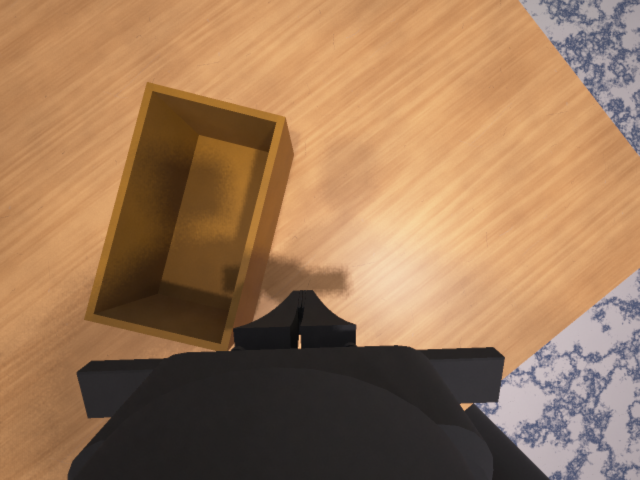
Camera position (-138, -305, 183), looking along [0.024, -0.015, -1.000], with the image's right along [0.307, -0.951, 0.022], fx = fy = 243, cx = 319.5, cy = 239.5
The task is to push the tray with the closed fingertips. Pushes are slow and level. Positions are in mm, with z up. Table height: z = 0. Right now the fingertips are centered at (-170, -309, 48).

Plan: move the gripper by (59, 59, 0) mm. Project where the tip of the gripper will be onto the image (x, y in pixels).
(235, 168)

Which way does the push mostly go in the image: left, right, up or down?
up

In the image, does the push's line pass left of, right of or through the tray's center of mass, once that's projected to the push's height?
Right of it

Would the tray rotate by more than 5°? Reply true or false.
true

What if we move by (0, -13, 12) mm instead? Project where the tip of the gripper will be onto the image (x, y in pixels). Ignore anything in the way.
(326, 315)

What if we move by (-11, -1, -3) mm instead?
(299, 319)
